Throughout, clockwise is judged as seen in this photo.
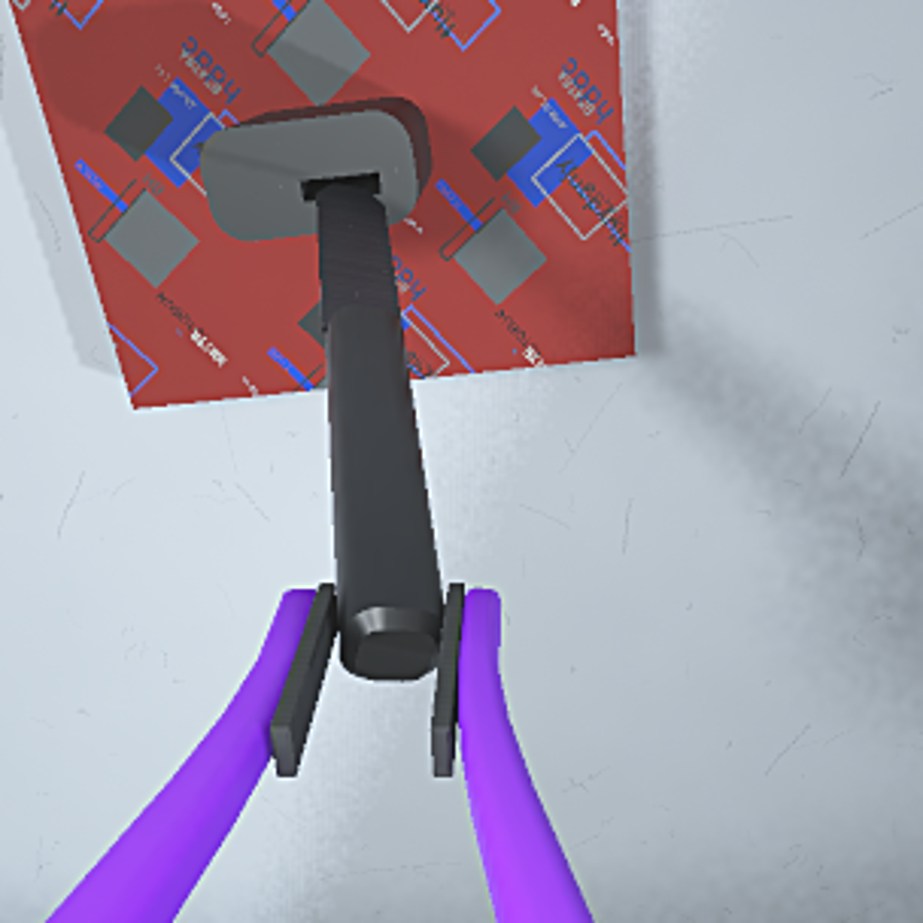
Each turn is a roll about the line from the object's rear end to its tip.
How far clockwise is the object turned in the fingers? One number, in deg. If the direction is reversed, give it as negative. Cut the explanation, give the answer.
15.2

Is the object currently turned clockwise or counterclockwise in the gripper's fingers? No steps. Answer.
Clockwise
